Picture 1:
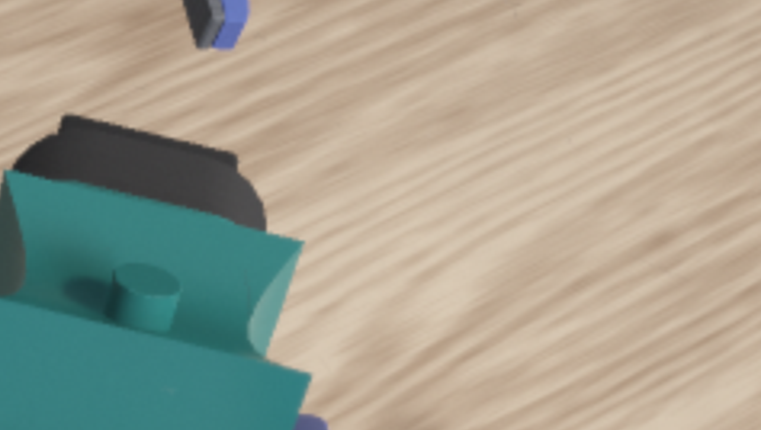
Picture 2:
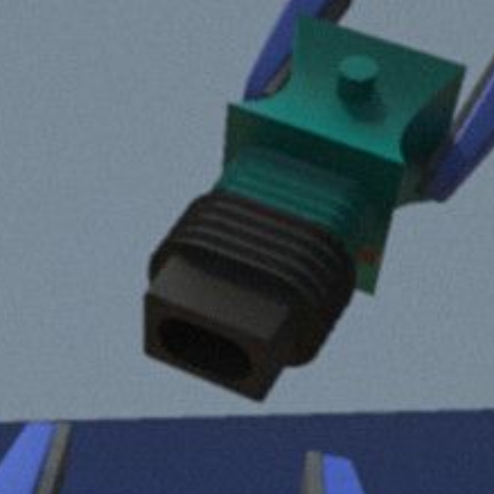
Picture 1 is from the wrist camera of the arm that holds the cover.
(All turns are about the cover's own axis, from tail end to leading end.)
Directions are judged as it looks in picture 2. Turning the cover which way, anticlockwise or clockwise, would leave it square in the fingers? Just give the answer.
Clockwise

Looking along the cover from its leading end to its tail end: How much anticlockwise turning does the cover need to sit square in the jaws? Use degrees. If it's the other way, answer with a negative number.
-8

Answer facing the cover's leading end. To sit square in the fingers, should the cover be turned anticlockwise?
No

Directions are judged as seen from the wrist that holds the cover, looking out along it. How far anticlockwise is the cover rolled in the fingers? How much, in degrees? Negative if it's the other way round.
-8
